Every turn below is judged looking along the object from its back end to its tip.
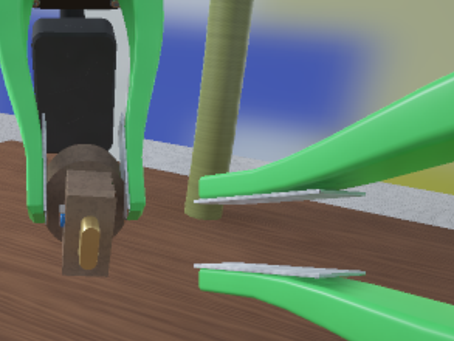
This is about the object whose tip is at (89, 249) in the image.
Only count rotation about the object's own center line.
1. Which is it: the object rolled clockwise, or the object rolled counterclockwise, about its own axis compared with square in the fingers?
counterclockwise
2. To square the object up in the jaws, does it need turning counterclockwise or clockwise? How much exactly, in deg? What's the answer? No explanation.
clockwise, 5°
